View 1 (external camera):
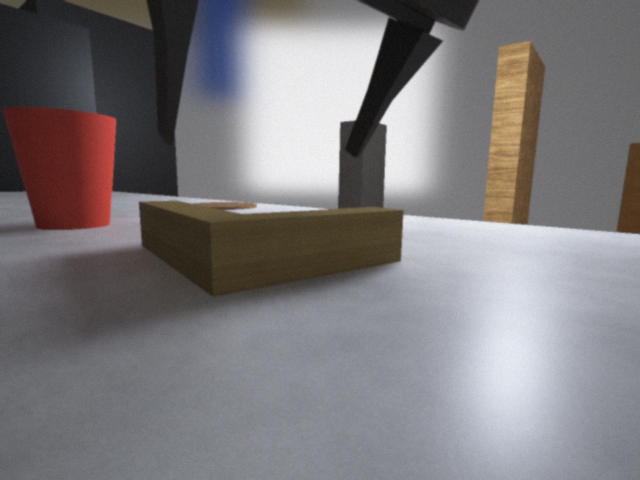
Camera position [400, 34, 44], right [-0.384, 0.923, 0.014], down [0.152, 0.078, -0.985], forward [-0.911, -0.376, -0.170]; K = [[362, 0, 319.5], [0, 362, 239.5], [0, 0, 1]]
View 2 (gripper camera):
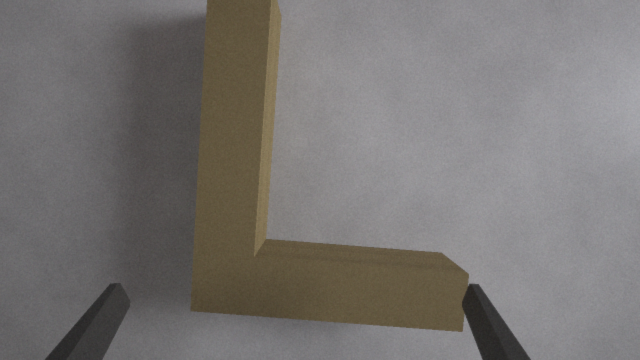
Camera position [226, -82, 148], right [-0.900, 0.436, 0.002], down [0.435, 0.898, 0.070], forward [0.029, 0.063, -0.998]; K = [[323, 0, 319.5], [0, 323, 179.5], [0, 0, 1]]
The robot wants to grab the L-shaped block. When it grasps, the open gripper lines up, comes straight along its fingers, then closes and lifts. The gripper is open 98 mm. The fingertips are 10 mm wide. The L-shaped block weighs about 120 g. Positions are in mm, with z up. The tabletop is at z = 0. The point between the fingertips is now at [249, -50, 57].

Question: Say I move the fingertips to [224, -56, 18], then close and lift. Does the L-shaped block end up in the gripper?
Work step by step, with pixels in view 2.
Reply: Open fingertips: [232, 214] and [473, 215]
Their height above the table: 18 mm
Way in: a finger hits the L-shaped block at [221, 246].
Answer: No.
